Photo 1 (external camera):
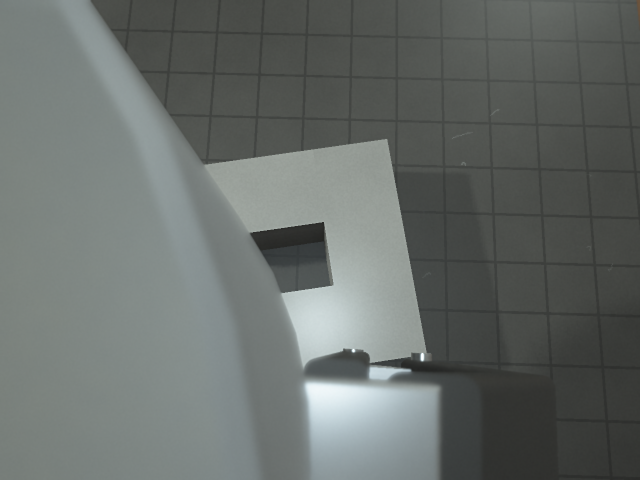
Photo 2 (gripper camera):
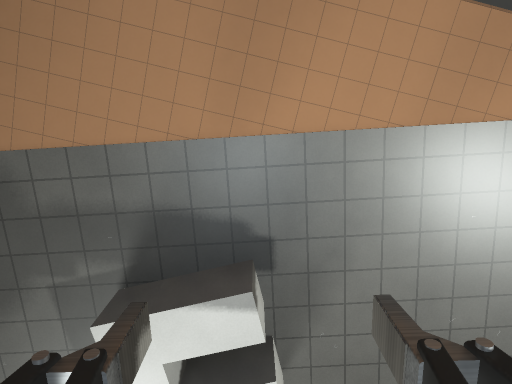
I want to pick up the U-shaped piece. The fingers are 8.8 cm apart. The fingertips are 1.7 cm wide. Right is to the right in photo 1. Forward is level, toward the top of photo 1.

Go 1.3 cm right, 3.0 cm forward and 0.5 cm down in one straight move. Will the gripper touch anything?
No
